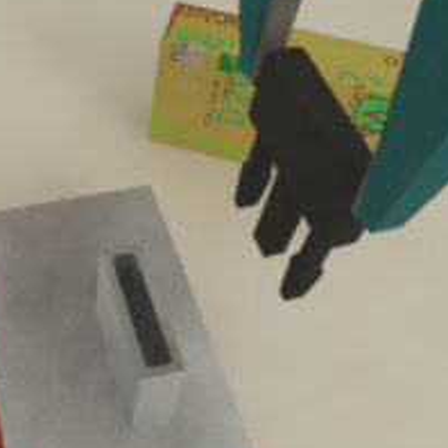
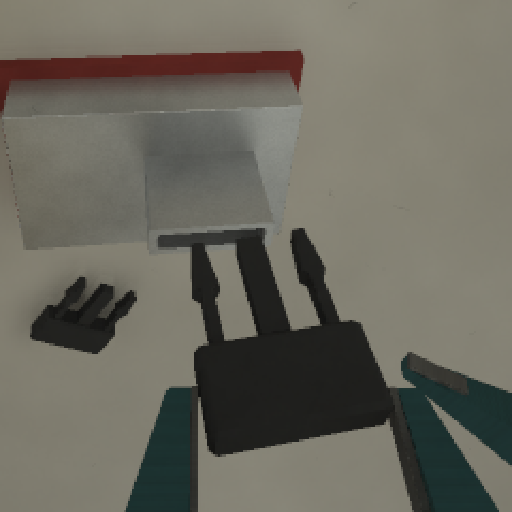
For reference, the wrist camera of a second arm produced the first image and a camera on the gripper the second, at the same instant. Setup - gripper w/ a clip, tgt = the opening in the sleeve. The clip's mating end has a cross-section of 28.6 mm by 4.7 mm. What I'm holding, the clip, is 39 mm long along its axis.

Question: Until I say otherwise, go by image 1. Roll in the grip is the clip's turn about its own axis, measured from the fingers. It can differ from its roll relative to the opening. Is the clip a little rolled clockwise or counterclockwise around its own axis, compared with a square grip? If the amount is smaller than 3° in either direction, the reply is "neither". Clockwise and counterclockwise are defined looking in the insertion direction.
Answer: neither
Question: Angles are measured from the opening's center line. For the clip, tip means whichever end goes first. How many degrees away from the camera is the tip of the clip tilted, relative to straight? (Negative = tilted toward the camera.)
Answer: 3°
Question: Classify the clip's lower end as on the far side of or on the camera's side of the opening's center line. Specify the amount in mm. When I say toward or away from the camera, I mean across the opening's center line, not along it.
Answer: far side, 9.5 mm
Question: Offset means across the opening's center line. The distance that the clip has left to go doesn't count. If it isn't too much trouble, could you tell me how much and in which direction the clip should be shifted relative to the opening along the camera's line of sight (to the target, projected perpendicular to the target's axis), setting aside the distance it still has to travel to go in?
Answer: 9.5 mm toward the camera
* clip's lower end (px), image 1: [267, 245]
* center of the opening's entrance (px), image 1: [140, 307]
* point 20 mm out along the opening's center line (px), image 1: [148, 255]
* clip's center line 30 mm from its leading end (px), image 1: [310, 149]
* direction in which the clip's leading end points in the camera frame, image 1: [-0.07, 0.56, 0.82]
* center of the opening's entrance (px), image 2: [211, 238]
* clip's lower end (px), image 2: [247, 242]
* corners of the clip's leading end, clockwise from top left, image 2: [190, 244], [304, 227], [302, 241], [190, 257]
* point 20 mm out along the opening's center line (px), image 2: [223, 305]
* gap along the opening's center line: 20.8 mm
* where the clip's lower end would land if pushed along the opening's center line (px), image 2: [231, 174]
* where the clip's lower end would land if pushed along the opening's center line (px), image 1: [247, 299]
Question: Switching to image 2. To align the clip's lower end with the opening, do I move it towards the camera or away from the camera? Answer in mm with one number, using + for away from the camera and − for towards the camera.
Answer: +23.0
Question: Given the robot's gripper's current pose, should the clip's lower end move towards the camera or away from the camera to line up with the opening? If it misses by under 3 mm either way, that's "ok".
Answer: away
